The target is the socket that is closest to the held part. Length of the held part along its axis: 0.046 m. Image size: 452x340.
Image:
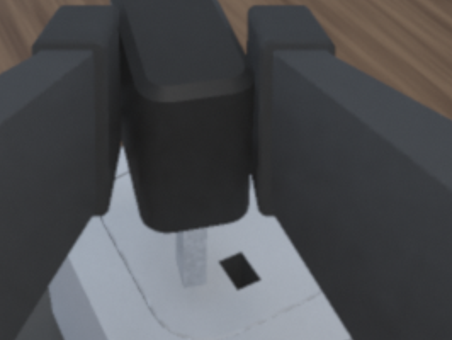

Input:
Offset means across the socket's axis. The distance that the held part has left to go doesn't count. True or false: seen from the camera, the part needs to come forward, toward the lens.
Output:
False
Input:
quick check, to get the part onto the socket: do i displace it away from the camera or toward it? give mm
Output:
away from the camera, 1.4 mm
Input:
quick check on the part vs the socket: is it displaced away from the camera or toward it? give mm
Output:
toward the camera, 1.4 mm
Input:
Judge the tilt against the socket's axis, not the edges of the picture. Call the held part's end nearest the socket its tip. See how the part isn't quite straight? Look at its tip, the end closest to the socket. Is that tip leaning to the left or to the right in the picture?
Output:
Left
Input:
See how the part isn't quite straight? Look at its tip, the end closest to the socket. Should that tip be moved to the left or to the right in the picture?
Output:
Right
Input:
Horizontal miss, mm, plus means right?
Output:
-6.3 mm
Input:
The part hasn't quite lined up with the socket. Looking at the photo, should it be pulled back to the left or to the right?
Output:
It should be pulled back to the right.
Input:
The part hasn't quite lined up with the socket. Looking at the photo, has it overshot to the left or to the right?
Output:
It has overshot to the left.
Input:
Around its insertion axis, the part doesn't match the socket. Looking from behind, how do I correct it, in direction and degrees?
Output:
Counter-clockwise by 14°
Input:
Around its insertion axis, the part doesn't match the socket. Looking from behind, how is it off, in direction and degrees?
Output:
Clockwise by 14°
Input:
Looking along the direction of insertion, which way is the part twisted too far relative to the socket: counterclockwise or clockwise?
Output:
clockwise
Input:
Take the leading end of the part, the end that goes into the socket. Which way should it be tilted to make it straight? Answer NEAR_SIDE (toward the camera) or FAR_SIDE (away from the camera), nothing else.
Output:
FAR_SIDE
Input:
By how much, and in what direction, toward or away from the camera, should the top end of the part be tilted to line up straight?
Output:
2° toward the camera
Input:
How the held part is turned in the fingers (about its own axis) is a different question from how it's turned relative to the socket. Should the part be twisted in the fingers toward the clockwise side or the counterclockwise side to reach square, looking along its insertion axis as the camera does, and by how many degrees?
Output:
the clockwise side, 13 degrees
